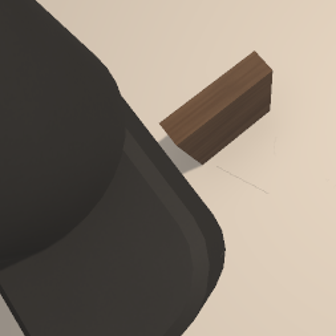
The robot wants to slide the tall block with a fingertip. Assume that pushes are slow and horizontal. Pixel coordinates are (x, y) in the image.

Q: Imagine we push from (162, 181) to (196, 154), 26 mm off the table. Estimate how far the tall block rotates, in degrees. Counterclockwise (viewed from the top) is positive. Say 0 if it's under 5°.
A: 0
